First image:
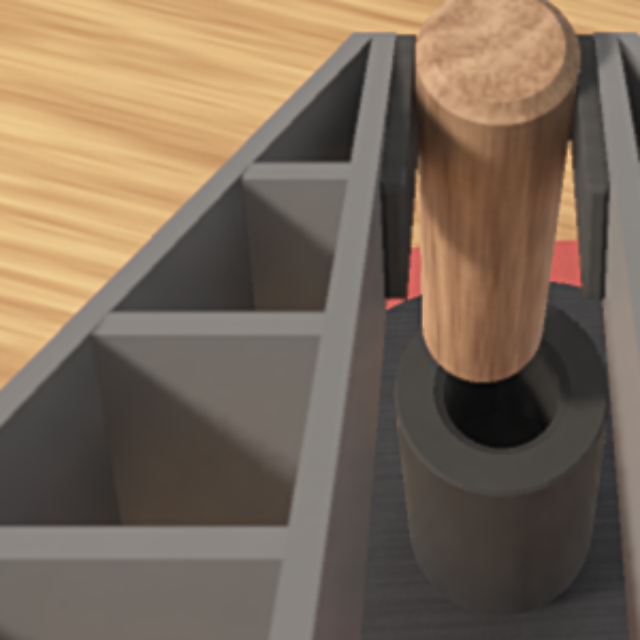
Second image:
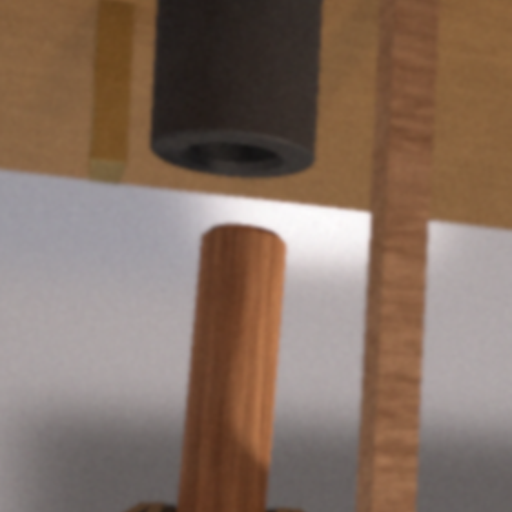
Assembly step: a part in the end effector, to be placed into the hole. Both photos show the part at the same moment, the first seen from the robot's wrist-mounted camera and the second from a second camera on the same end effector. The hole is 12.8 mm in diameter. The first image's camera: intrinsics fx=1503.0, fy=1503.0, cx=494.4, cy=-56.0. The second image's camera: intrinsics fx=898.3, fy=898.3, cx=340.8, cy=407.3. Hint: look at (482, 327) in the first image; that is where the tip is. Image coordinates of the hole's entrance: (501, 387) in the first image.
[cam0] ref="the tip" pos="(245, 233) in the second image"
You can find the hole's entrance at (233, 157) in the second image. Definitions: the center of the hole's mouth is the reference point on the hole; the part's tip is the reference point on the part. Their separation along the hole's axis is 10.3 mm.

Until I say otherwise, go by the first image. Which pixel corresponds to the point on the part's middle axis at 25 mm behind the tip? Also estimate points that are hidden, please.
(488, 220)
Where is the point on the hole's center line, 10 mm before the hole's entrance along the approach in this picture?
(502, 345)
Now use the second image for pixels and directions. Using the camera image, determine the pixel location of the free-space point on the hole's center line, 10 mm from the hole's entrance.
(229, 227)
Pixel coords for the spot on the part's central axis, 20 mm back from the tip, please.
(233, 370)
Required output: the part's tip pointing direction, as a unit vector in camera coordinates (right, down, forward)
[0.07, -0.99, 0.09]
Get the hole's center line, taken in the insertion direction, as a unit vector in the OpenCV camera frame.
[0.05, -1.00, 0.00]
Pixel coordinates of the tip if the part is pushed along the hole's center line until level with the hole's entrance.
(248, 162)
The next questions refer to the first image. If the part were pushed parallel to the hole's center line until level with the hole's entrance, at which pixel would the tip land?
(483, 372)
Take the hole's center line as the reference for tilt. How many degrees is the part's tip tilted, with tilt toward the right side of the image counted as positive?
-2°
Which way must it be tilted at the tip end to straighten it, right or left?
right
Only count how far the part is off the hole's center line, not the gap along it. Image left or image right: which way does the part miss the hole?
Image left
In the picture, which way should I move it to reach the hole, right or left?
right
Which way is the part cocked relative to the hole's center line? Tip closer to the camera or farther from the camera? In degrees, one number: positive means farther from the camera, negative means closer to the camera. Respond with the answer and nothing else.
+5
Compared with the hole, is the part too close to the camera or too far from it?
Too far
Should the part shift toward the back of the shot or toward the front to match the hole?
Toward the front
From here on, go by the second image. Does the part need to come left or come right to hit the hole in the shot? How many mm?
Left, 2.2 mm
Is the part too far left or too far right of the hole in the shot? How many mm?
Right, 2.2 mm
